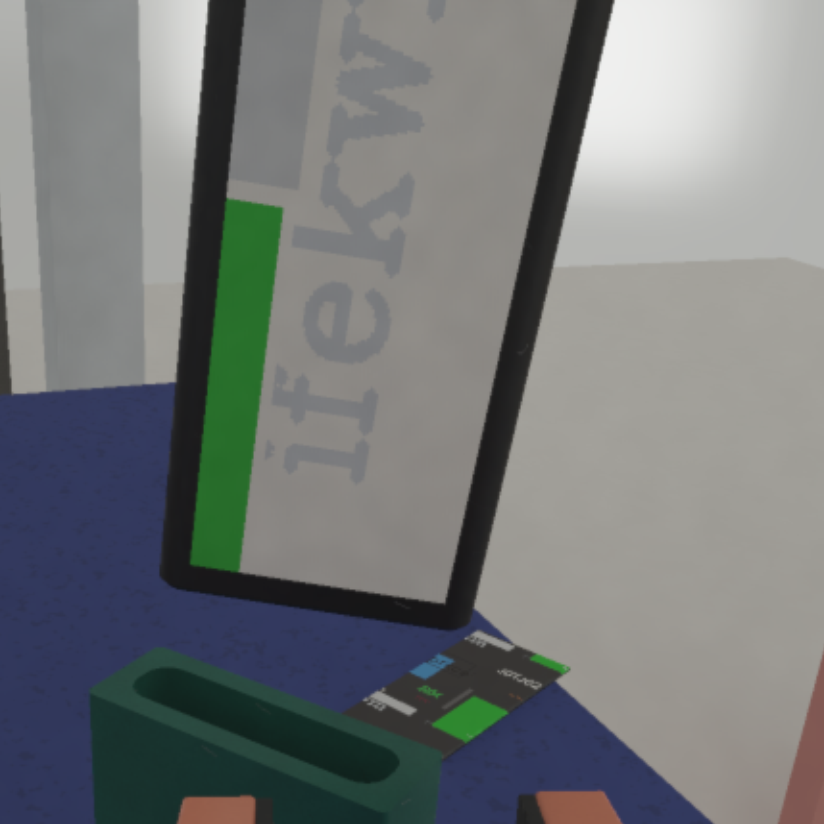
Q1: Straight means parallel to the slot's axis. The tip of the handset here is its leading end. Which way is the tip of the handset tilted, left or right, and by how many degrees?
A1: Left, 5 degrees

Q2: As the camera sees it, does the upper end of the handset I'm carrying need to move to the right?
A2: No

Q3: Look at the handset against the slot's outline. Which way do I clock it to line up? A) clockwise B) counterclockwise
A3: A

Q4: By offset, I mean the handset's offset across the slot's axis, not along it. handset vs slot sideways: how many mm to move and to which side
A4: 7.4 mm, left

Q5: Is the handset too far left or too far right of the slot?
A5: right

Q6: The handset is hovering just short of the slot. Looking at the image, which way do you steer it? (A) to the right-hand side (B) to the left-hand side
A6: B

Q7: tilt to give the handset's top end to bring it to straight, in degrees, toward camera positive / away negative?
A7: -3°

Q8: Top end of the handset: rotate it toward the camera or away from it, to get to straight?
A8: Away
